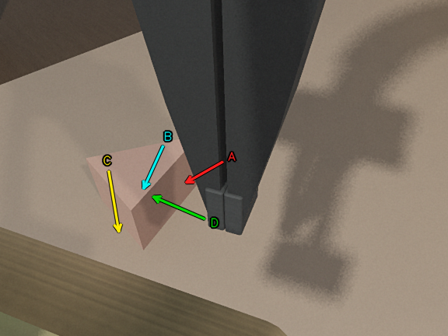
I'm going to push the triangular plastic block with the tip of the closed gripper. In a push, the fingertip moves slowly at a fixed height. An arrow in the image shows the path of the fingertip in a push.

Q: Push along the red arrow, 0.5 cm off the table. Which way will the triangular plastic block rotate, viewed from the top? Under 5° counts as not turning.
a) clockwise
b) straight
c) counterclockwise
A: b

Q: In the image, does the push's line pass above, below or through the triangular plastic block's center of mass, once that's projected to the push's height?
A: Through it

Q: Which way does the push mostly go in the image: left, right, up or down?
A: left
